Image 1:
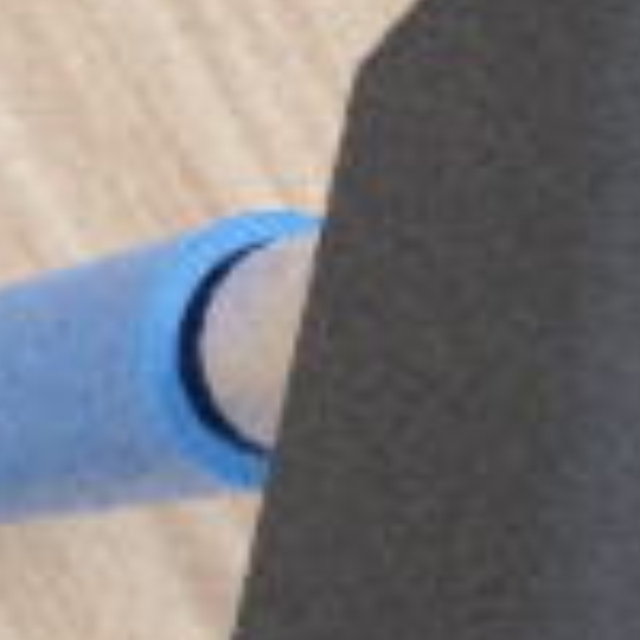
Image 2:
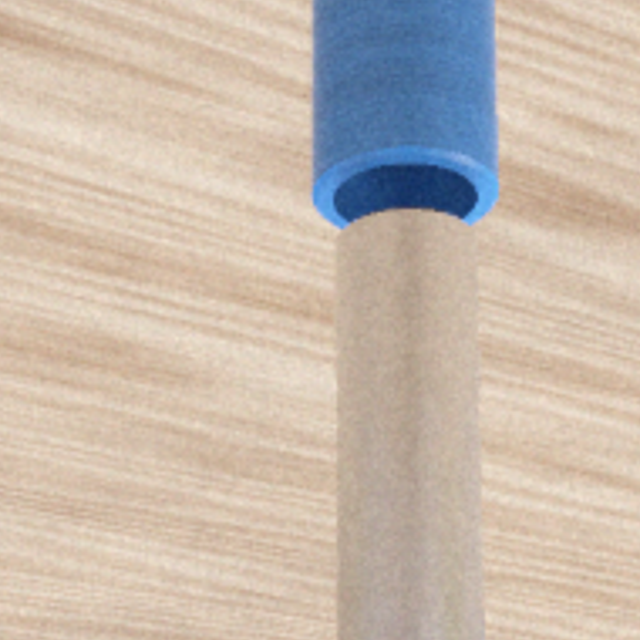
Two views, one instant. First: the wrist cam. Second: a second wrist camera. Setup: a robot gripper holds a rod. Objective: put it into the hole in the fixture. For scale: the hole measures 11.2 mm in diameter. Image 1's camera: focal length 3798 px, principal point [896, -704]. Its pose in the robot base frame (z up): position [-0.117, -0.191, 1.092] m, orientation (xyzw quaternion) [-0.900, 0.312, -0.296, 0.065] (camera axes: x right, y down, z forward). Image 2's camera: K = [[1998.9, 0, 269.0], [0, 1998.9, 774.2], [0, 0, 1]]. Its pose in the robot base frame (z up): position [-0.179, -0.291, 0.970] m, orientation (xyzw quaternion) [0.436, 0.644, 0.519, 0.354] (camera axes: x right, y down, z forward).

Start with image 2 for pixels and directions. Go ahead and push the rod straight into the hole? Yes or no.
Yes. It's lined up and straight, so slide it straight in.
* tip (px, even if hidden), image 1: [297, 345]
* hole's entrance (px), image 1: [276, 347]
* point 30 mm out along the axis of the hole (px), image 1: [507, 299]
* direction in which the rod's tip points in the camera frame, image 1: [-0.49, 0.30, 0.82]
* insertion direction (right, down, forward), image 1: [-0.49, 0.30, 0.82]
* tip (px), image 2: [406, 237]
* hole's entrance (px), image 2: [405, 200]
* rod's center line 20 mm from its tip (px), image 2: [408, 484]
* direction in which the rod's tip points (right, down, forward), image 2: [0.00, -0.98, 0.21]
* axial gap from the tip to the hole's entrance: 3 mm
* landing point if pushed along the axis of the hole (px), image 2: [405, 199]
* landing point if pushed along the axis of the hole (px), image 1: [275, 349]
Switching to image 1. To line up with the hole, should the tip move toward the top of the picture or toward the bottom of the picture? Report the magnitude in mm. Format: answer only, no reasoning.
0 mm
